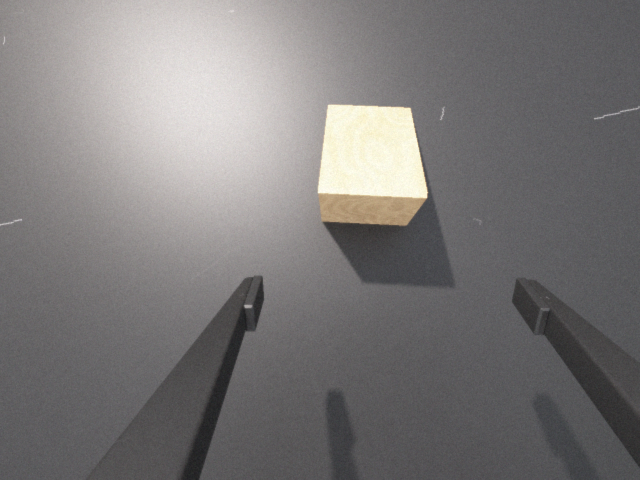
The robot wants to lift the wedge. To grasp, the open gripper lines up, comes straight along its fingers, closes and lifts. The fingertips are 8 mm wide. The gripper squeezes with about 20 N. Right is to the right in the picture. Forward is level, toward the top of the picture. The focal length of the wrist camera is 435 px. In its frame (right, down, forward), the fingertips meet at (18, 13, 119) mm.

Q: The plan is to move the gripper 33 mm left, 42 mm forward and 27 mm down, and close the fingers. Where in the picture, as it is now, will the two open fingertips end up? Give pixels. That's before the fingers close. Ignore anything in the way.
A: (186, 176) and (377, 176)

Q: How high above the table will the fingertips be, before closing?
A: 26 mm

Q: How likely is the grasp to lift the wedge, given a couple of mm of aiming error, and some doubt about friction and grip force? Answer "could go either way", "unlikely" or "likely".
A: unlikely

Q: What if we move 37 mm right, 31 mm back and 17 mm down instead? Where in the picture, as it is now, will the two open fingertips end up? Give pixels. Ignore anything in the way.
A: (392, 396) and (625, 400)

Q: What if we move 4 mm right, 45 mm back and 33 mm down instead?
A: (289, 431) and (497, 435)
